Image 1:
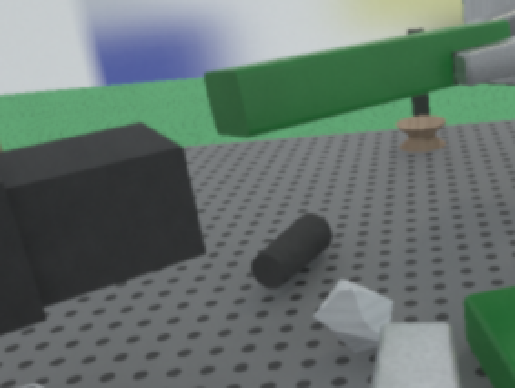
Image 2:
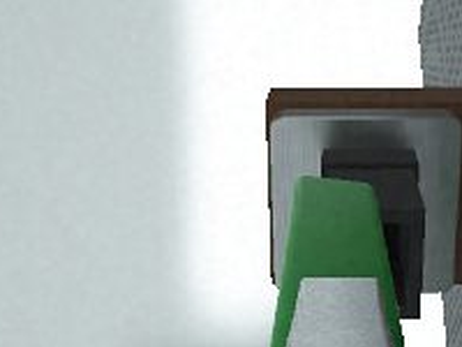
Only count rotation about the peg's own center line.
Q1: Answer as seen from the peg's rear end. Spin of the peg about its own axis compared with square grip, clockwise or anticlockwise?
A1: clockwise
